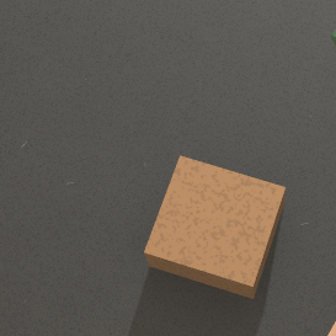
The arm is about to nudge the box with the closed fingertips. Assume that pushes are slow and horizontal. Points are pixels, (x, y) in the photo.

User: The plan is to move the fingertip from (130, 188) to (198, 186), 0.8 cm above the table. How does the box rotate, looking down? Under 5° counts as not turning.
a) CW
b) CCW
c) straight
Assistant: a
